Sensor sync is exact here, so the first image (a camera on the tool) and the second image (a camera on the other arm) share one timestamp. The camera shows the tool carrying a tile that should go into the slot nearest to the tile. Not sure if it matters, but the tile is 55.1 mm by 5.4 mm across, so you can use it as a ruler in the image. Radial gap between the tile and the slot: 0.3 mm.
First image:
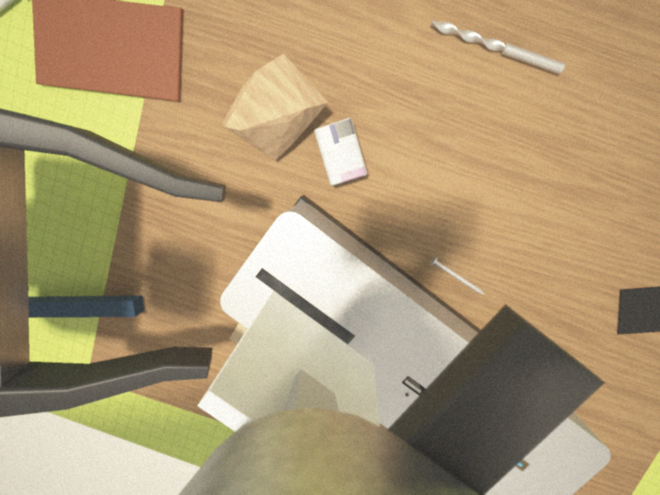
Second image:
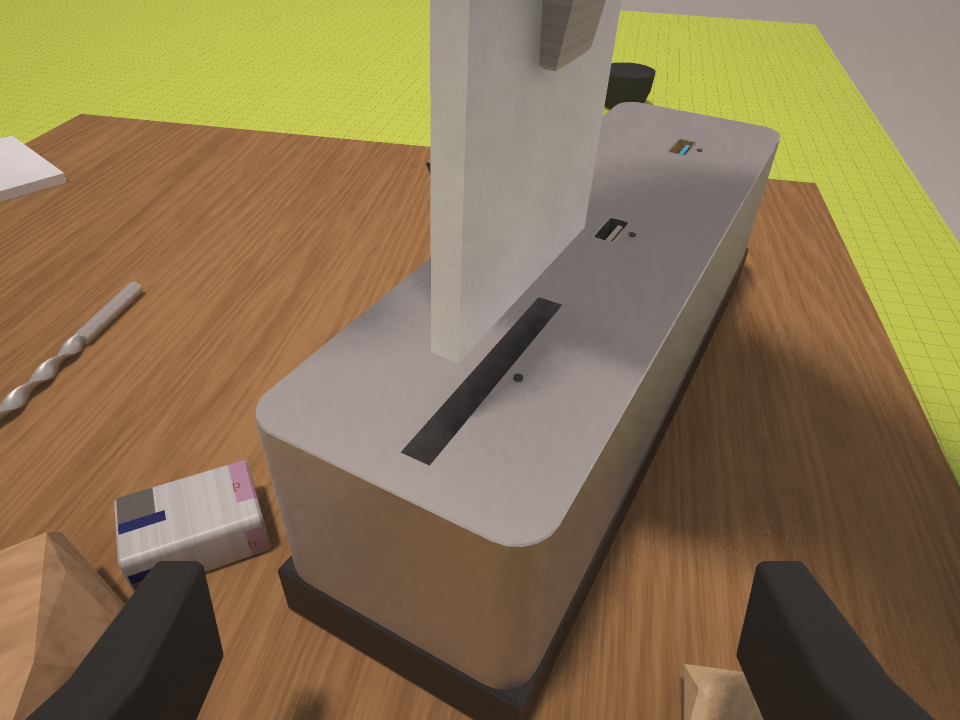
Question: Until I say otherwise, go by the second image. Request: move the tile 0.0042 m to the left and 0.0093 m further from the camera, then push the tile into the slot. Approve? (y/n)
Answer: No. That move goes the wrong way. Move the tile 0.0042 m to the left and 0.0093 m nearer to the camera. Then push it straight in.
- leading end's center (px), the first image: [320, 332]
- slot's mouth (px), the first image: [305, 306]
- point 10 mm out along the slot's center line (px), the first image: [303, 314]
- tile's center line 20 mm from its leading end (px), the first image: [315, 355]
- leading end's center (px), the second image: [518, 282]
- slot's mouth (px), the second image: [492, 368]
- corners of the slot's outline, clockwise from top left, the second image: [538, 297], [562, 304], [429, 465], [400, 452]
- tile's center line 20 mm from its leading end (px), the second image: [527, 187]
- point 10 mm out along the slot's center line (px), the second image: [493, 328]
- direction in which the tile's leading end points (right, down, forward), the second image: [-0.05, 0.76, 0.65]
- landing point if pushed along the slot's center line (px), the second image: [514, 341]
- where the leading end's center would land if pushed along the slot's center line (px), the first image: [323, 318]
